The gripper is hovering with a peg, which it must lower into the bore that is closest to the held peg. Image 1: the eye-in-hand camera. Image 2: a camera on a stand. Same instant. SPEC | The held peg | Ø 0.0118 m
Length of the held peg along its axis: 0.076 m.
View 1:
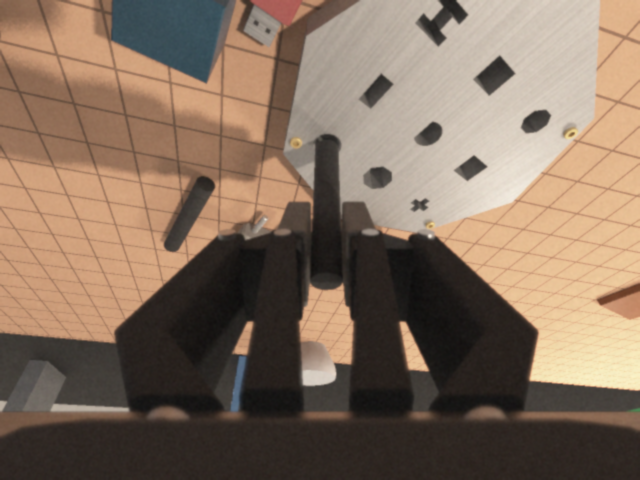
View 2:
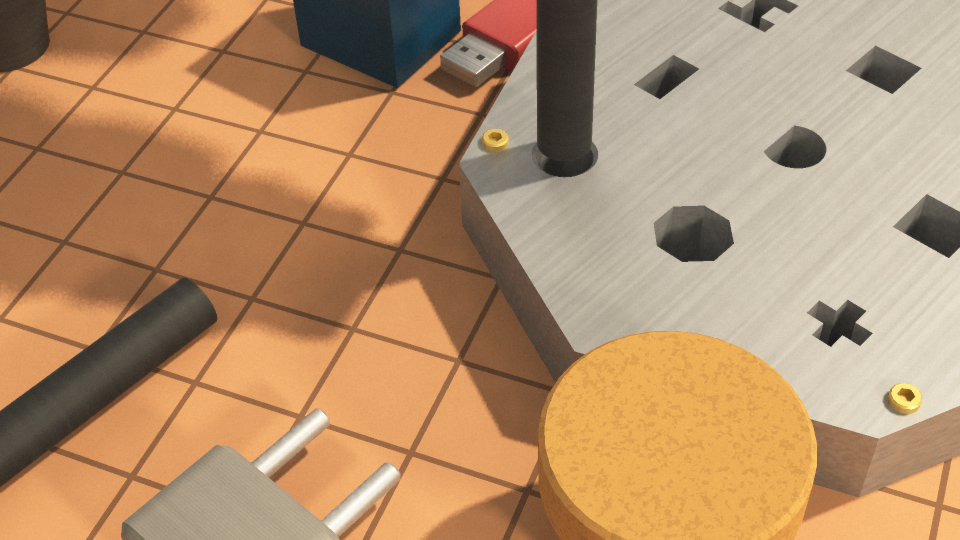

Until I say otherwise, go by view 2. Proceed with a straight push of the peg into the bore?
Yes. It's lined up and straight, so guide it straight in.
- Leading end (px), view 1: (326,149)
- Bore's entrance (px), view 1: (327,145)
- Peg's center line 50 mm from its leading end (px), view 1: (326,226)
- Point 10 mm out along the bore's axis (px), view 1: (327,158)
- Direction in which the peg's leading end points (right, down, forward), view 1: [0.00, -0.79, 0.62]
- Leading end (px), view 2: (564,142)
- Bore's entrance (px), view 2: (564,154)
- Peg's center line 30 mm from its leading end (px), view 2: (566,29)
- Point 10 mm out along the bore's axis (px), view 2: (565,119)
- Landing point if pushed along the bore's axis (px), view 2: (564,154)
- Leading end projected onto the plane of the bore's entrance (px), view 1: (326,145)
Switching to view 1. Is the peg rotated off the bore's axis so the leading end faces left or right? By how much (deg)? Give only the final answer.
0 degrees
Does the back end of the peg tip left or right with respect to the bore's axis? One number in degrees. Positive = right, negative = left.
0
